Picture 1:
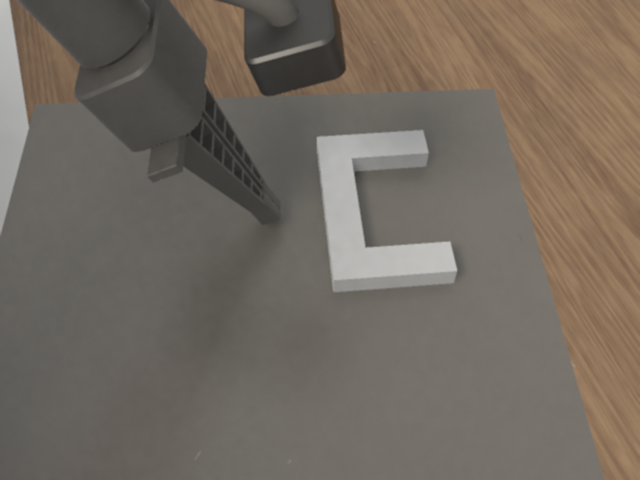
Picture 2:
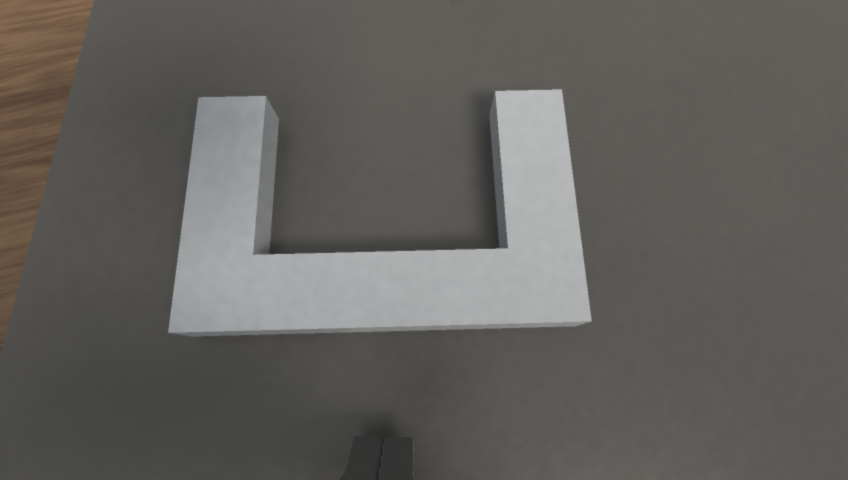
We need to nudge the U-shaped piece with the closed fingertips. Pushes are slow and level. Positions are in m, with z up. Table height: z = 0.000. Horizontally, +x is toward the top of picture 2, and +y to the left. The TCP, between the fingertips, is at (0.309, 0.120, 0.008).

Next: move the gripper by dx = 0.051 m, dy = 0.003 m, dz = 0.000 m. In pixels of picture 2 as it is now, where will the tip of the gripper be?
(377, 272)

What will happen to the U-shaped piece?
It slides along with almost no turn.
